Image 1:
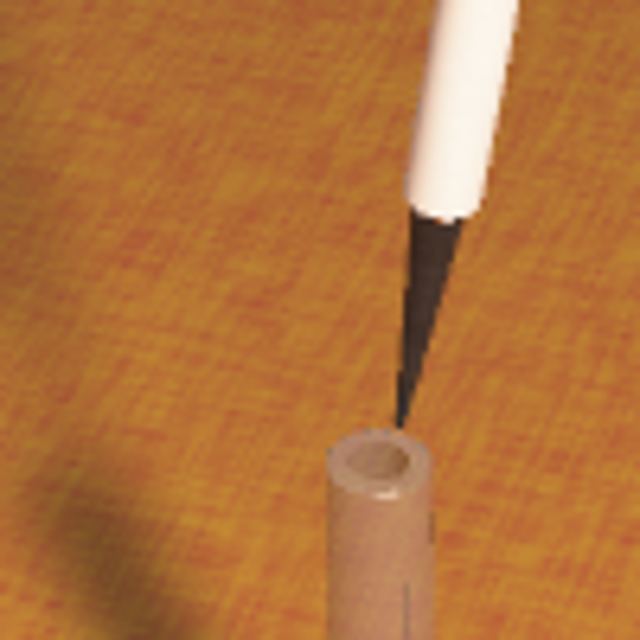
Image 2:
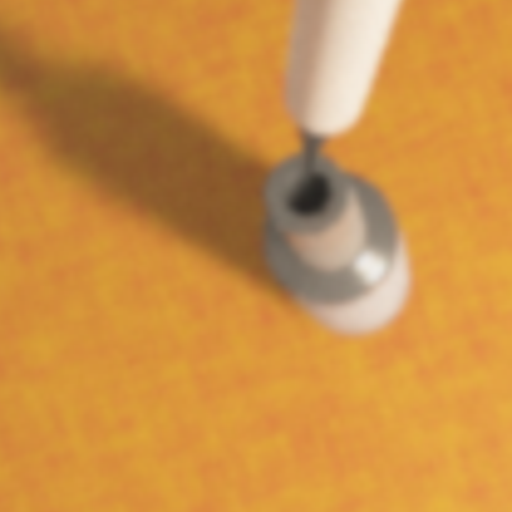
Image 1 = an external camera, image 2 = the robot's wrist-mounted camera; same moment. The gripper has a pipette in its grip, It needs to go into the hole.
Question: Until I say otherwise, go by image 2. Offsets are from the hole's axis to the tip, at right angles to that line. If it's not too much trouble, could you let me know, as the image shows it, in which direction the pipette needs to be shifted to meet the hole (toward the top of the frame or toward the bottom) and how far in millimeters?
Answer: Toward the bottom of the frame, 4 mm
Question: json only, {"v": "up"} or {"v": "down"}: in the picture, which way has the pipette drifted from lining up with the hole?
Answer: {"v": "up"}
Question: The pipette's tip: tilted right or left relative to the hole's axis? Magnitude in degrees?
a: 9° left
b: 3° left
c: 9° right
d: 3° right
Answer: a
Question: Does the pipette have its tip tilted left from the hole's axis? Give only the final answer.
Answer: Yes
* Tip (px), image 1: (399, 424)
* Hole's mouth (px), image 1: (378, 460)
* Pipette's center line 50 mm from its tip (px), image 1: (460, 91)
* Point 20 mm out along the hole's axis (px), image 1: (379, 321)
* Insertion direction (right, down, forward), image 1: [0.00, 0.80, 0.60]
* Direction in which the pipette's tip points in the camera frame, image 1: [-0.13, 0.74, 0.66]
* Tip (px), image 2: (306, 163)
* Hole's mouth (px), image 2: (306, 193)
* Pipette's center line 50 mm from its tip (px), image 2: (332, 55)
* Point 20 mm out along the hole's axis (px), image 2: (290, 162)
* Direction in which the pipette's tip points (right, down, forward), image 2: [-0.11, 0.07, 0.99]
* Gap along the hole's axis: 3 mm
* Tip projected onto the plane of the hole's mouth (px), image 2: (309, 168)
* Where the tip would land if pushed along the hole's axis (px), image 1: (399, 446)
